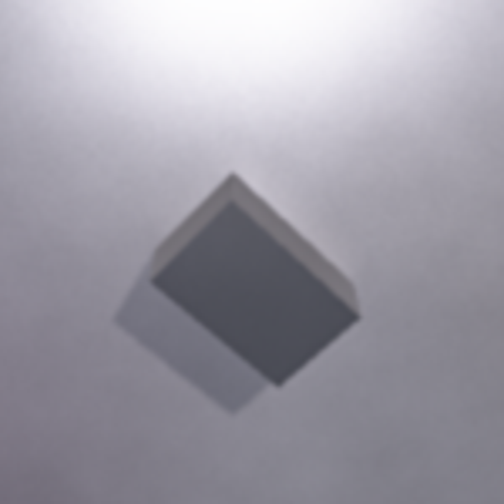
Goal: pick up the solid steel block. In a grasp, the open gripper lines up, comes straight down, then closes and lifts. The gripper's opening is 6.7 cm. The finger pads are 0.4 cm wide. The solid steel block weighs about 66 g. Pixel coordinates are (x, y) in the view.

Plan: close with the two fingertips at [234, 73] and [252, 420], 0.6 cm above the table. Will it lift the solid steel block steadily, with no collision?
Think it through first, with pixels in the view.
Way in: clear.
The fingers overlap it by 0.7 cm from their tips.
Width at the pads: 3.2 cm
Once gripped, the pads press on it about 10° from head-on.
Weight: about 66 g
Center of mass: [256, 282], 0.3 cm horizontally from the middle of where it's gripped
The pads can hold that.
Answer: Yes
